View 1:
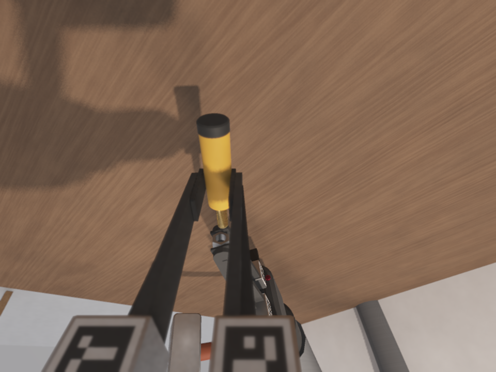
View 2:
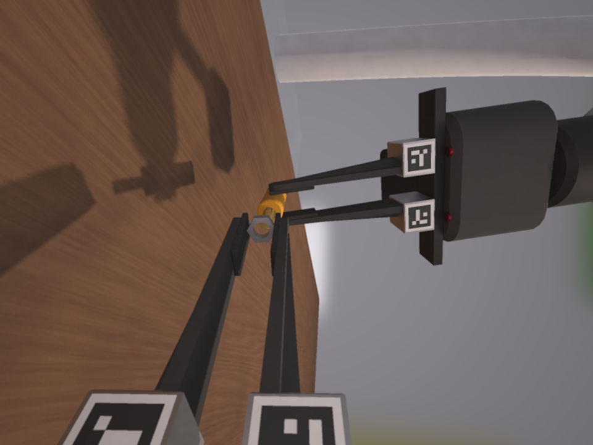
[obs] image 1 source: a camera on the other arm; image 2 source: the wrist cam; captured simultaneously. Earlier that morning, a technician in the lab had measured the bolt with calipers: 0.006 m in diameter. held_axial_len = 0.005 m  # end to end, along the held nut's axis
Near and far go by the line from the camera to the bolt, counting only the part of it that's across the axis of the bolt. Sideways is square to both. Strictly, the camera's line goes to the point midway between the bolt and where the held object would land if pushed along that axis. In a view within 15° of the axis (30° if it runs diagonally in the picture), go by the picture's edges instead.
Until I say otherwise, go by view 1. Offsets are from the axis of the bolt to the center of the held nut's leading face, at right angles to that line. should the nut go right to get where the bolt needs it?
yes
